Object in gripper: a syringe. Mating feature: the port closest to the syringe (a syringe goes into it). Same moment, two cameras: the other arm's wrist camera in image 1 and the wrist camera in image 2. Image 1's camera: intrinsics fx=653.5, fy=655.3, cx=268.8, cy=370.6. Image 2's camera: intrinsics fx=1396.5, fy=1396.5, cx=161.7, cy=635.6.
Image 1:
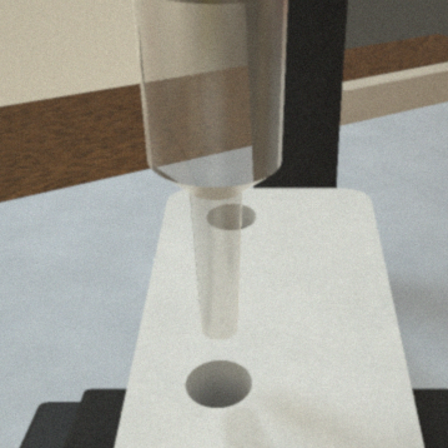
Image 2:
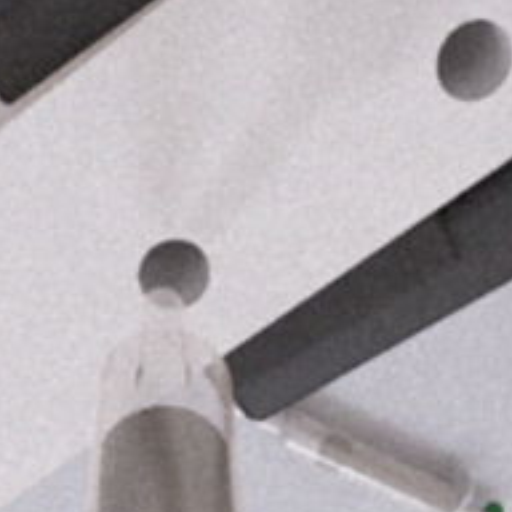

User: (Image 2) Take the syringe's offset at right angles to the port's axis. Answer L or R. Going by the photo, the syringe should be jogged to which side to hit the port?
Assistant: R
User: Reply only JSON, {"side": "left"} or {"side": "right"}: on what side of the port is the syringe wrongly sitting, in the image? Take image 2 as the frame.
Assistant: {"side": "left"}
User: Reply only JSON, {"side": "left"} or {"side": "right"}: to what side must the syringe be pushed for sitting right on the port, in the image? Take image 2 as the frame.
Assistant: {"side": "right"}
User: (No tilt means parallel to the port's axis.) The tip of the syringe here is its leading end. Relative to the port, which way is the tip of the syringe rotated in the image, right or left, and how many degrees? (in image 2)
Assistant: Right, 5 degrees
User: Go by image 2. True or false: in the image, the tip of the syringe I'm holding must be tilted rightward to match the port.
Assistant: False
